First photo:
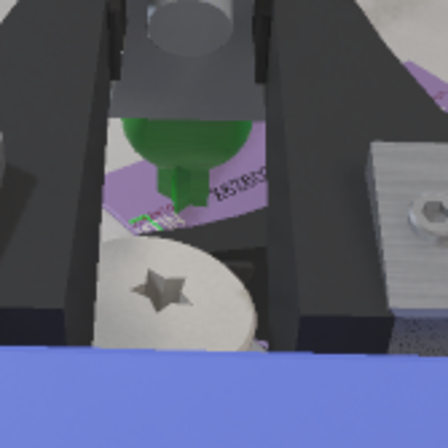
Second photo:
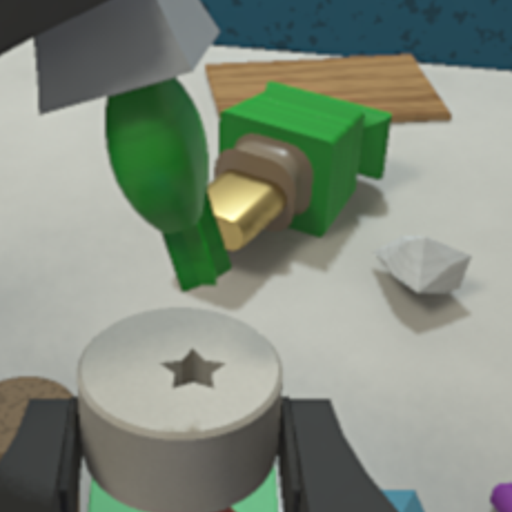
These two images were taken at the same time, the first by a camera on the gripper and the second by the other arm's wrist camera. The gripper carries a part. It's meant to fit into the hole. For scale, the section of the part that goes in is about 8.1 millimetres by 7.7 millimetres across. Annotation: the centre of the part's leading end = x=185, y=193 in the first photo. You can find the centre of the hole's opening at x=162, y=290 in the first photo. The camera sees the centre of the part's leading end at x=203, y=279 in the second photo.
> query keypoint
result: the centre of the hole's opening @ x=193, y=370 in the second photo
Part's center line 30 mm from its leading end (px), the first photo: x=188, y=57
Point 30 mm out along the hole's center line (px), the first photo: x=197, y=120
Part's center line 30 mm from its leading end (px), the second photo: x=132, y=67
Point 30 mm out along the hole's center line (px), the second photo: x=194, y=190
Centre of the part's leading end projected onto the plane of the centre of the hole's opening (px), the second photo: x=202, y=373
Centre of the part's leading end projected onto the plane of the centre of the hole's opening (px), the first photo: x=166, y=284

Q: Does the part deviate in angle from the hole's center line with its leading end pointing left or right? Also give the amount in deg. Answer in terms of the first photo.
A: Right, 6.0°

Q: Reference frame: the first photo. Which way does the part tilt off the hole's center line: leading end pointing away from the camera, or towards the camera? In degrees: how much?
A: Away, 20.6°

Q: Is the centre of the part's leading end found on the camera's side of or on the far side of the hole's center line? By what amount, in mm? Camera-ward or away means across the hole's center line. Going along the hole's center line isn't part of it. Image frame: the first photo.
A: Far side, 1.5 mm

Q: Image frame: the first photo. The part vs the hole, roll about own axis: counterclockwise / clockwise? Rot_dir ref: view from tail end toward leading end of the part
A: Clockwise

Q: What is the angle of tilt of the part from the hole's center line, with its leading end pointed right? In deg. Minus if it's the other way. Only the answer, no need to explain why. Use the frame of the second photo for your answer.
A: 18.1

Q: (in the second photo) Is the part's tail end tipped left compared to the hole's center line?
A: Yes
